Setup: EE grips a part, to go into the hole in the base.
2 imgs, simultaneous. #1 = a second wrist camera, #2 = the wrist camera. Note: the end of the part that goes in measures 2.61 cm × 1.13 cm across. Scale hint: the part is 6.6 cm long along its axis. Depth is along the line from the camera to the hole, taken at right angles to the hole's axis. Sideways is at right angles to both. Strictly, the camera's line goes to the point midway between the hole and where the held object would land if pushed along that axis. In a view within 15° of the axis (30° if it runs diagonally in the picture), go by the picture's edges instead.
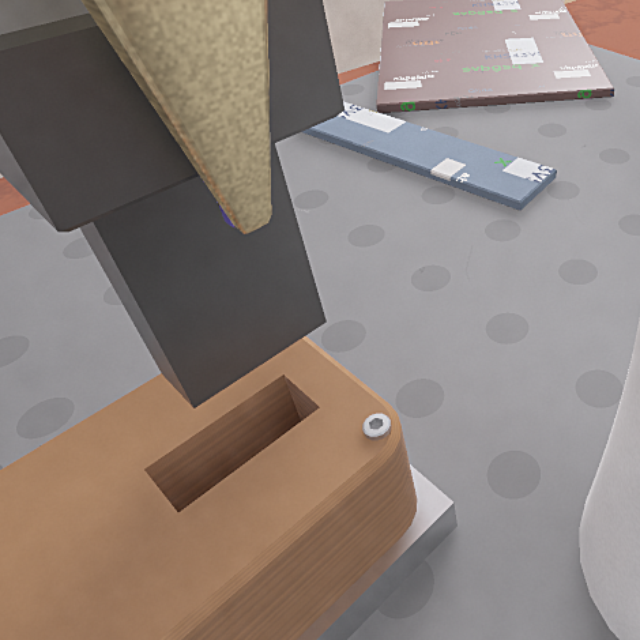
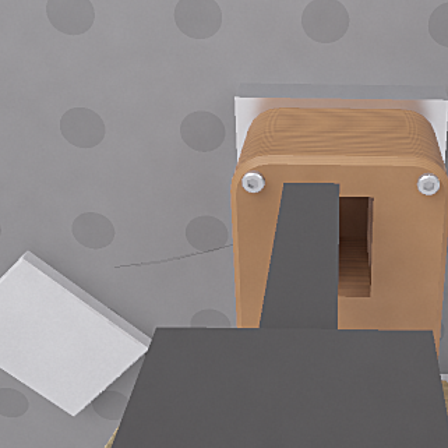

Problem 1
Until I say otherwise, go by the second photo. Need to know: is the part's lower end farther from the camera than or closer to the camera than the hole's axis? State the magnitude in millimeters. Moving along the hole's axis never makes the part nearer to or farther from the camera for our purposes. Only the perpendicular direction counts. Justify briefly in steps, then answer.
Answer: The second photo: tip at (311, 236), hole at (345, 248)
The first photo: tip at (248, 349), hole at (236, 436)
Let g be the gap along the axis, d the offset away from the second photo's camera, and s the offset to the right in the second photo
s ≈ -7.5 mm
In the second photo it looks -2.4 mm out along the axis: 0.59 g + 0.81 d + 0.03 s = -2.4
In the first photo it looks 13.0 mm out along the axis: 0.66 g - 0.13 d - 0.74 s = 13.0
Solving: g = 9.4 mm, d = -9.5 mm
Answer: closer, 9.5 mm
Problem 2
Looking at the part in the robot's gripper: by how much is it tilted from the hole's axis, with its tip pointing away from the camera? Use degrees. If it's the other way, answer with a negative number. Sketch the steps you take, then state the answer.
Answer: If it were straight, the part would be seen about 35° from end-on
It's seen about 35° from end-on
Its back end leans 35 - 35 = 0°
Answer: 0
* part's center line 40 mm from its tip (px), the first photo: (170, 160)
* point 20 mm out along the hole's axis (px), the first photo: (198, 361)
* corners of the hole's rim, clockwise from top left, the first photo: (144, 469), (283, 374), (320, 407), (178, 513)
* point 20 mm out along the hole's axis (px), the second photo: (345, 310)
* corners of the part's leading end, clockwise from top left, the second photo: (287, 183), (336, 184), (335, 285), (288, 285)
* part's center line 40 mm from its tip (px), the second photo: (299, 393)
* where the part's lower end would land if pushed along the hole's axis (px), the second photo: (313, 210)
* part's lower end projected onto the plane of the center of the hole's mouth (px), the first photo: (262, 382)
